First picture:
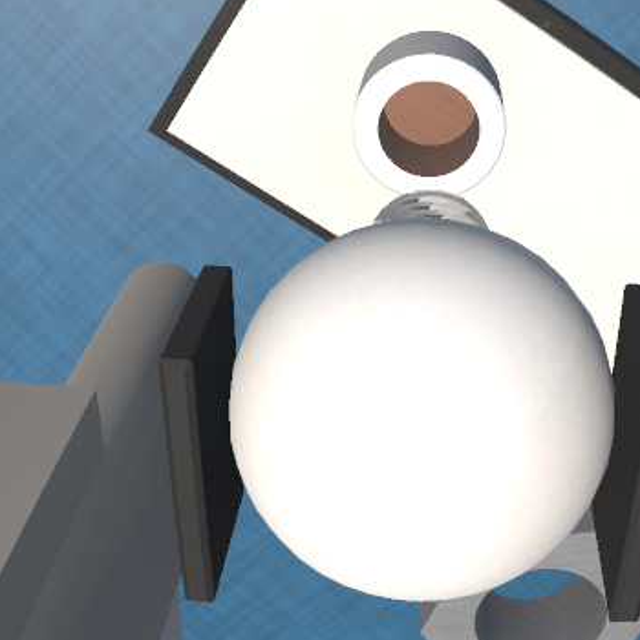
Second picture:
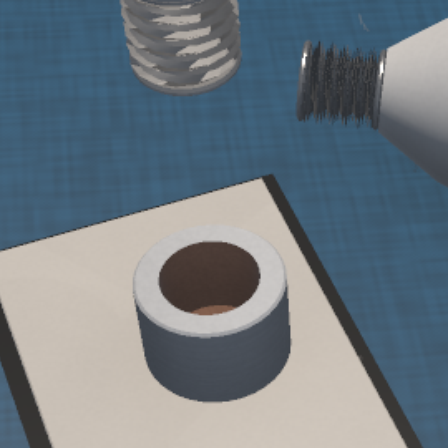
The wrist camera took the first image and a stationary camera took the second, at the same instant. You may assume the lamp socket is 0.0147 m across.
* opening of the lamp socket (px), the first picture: (428, 129)
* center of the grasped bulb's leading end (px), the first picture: (429, 245)
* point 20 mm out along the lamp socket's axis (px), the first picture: (426, 180)
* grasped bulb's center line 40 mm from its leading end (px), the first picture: (419, 465)
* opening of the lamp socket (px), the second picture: (209, 277)
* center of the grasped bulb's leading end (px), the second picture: (186, 62)
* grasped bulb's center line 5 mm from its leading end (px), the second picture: (182, 29)
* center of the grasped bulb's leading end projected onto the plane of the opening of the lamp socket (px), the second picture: (212, 280)
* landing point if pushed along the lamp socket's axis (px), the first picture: (434, 131)

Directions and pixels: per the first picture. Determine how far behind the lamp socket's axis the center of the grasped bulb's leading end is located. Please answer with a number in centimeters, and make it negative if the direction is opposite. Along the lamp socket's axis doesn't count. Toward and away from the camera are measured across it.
0.02
